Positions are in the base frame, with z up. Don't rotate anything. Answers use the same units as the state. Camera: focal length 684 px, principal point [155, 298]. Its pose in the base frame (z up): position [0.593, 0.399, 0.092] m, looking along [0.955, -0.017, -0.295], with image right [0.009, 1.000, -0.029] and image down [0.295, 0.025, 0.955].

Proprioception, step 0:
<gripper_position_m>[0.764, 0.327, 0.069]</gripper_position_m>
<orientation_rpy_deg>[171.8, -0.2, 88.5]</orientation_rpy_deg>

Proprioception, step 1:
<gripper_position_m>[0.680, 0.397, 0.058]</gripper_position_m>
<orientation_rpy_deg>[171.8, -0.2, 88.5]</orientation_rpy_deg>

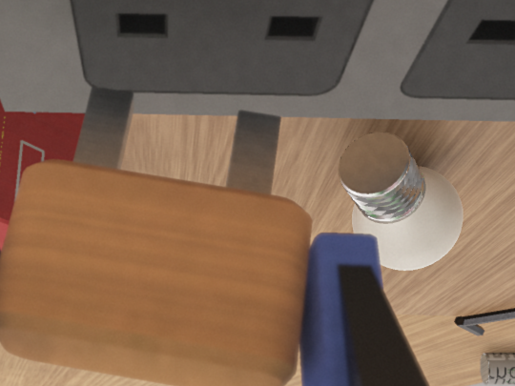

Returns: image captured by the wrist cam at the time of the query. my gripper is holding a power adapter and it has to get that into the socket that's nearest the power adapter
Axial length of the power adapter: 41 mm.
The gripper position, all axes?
[0.680, 0.397, 0.058]

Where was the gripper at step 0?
[0.764, 0.327, 0.069]

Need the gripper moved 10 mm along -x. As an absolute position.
[0.670, 0.397, 0.058]

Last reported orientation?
[171.8, -0.2, 88.5]
